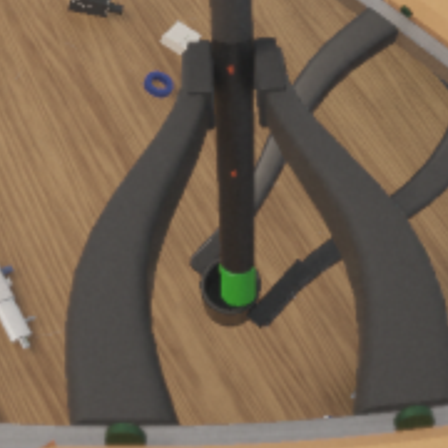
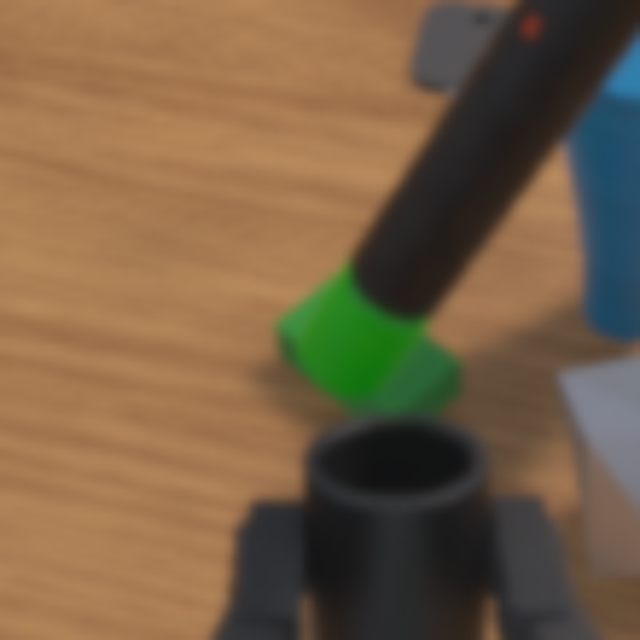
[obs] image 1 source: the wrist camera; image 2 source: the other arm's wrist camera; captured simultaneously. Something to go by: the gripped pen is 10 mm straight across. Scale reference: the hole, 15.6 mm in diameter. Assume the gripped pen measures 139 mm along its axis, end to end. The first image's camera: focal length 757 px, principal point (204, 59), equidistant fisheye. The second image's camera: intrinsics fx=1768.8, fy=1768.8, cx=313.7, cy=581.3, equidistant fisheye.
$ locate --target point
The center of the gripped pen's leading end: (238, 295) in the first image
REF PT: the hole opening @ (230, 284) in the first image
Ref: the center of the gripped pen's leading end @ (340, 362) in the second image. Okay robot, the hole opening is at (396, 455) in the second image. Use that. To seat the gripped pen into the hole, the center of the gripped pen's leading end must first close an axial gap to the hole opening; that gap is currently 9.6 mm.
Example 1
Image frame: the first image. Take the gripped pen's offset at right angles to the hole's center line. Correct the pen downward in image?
No
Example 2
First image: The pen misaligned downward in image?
Yes
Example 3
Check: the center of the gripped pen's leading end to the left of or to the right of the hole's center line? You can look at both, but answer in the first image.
Right
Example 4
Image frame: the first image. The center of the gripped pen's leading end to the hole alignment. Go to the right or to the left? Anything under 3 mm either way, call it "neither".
neither
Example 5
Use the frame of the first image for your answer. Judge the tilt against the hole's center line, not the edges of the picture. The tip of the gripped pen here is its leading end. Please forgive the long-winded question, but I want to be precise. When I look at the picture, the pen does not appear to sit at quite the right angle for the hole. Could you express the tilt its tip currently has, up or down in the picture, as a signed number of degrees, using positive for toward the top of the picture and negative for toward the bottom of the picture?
-35°
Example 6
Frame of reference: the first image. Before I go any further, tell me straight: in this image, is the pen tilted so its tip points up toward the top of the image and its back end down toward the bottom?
No
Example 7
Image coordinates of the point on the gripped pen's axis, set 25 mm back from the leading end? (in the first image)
(237, 233)
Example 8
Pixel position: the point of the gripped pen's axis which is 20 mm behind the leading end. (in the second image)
(424, 239)
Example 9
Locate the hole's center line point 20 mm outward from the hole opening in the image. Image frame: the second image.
(394, 274)
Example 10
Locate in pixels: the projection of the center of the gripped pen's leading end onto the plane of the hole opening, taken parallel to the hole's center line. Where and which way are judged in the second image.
(342, 445)
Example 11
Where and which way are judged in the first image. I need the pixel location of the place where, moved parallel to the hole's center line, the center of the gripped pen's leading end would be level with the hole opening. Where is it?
(238, 301)
